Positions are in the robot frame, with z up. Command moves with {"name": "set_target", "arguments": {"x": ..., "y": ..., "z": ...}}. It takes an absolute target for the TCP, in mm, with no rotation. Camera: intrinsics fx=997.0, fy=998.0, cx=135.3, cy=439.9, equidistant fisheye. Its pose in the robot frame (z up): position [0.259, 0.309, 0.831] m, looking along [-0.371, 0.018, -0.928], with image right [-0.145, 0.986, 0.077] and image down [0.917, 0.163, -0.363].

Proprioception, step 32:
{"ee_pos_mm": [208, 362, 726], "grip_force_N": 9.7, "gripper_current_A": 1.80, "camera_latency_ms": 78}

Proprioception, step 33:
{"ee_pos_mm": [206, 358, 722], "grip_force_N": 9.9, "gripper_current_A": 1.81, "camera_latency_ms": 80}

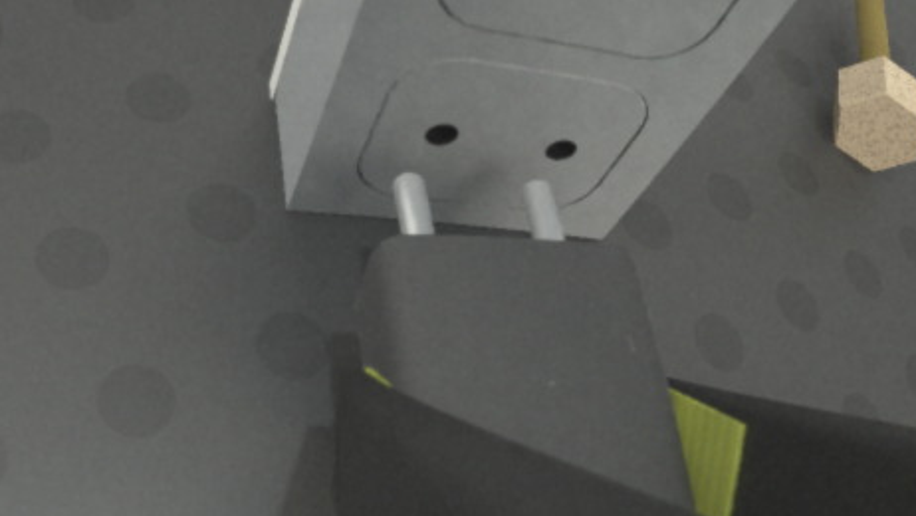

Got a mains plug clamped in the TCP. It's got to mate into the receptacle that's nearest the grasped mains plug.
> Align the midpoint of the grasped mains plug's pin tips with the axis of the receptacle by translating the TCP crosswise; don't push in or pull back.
{"name": "set_target", "arguments": {"x": 205, "y": 363, "z": 724}}
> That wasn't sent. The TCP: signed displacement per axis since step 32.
[-2, -4, -4]
